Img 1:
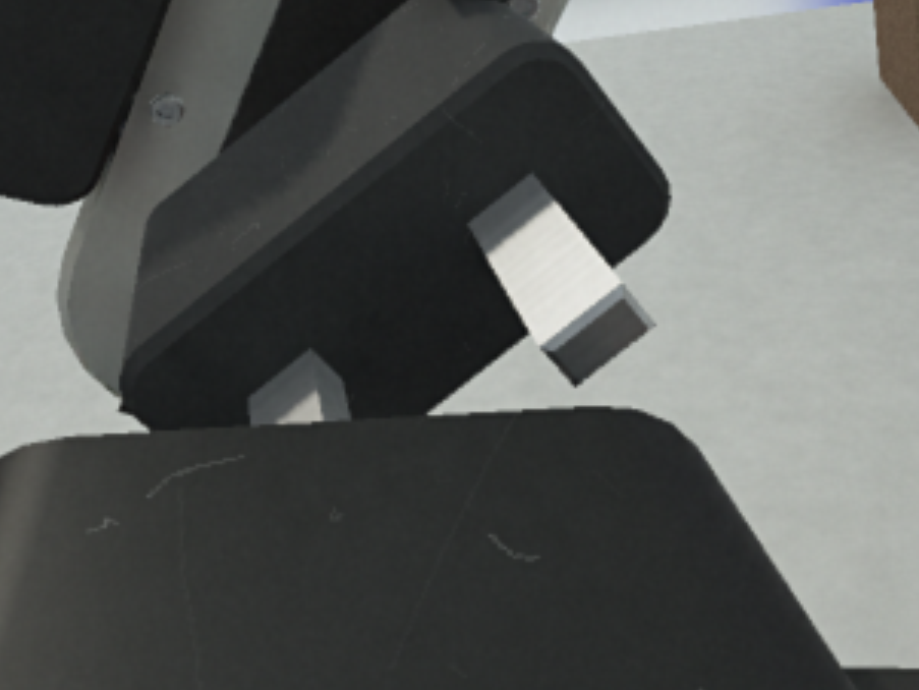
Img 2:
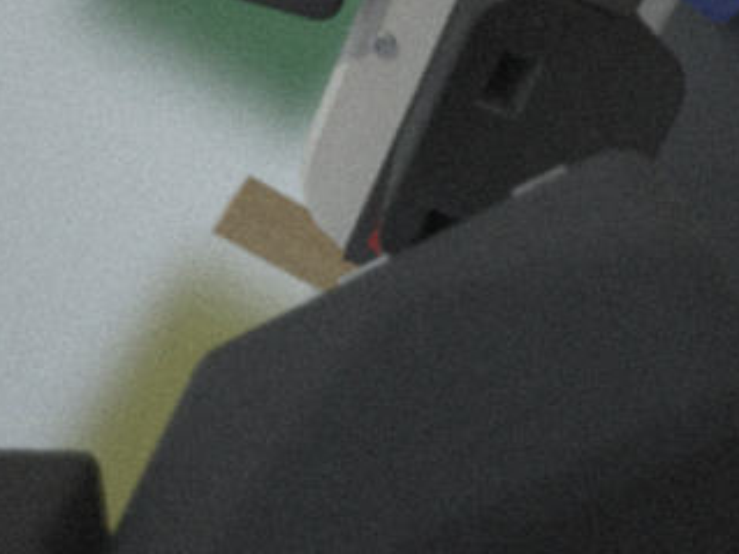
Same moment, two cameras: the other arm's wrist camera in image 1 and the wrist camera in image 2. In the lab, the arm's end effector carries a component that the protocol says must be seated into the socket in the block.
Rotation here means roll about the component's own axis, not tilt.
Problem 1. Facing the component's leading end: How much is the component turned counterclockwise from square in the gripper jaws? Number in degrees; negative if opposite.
-29
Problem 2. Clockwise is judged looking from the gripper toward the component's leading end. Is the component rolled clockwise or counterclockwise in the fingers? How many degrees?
Counterclockwise, 29 deg
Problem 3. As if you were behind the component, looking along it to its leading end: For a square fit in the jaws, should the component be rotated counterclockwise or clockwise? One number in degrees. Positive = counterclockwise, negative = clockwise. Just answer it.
-29
